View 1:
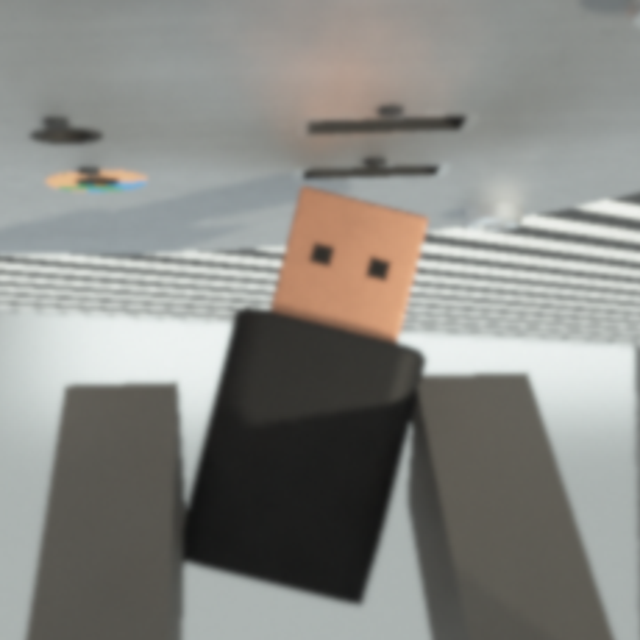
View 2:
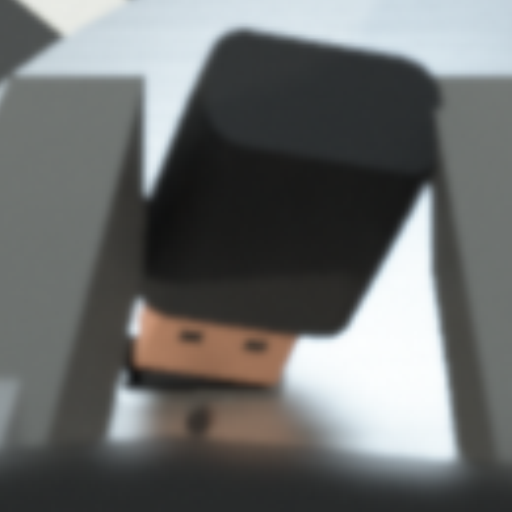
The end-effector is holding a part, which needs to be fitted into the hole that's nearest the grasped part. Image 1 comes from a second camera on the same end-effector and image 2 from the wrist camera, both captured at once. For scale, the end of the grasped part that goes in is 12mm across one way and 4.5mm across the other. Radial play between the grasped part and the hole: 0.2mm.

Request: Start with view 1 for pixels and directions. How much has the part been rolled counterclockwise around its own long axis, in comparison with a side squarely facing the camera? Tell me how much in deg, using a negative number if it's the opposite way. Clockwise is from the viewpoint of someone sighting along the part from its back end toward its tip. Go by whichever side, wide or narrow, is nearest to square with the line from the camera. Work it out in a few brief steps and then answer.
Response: Across its tip, its midline runs from (300, 189) to (426, 221)
Square to the camera, that would run from (300, 189) to (426, 220)
So it's rolled about 2° clockwise
Answer: -2

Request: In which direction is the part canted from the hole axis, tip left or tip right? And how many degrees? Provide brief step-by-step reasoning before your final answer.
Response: Tip at (363, 205)
30 mm back along its center line: (284, 519)
If it were straight, that would be at (371, 529)
The difference has a component of 86.8 px left
At about 10.76 px/mm, that's 86.8 / 10.76 = 8.1 mm
Its back end leans asin(8.1 / 30) = 16° that way, so its tip points right
Answer: Right, 16°

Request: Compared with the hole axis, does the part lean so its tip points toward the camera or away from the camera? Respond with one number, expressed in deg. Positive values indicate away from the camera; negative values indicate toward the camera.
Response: 2

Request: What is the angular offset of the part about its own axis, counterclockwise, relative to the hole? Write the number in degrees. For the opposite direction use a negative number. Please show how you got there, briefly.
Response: Across its tip, its midline runs from (300, 189) to (426, 221)
Matched to the hole, that would run from (300, 189) to (426, 220)
So it's rolled about 2° clockwise
Answer: -2

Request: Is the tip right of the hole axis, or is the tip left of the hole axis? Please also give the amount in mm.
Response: Left, 0.8 mm

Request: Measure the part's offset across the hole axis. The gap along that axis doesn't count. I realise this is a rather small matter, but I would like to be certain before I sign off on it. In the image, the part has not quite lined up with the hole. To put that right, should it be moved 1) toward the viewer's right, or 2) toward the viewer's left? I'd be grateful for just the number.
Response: 1
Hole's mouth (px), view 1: (371, 172)
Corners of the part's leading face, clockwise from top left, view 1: (301, 184), (429, 216), (423, 225), (299, 194)
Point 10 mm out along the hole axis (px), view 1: (373, 280)
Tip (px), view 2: (207, 349)
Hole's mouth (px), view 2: (199, 361)
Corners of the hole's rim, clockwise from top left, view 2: (125, 334), (273, 330), (274, 389), (122, 393)
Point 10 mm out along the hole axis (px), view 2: (194, 296)
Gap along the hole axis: 3.2 mm
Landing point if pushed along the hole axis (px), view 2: (208, 369)
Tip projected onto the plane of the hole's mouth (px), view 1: (362, 170)

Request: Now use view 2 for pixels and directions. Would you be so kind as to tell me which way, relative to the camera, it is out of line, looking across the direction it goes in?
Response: Toward the camera

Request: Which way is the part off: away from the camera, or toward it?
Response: toward
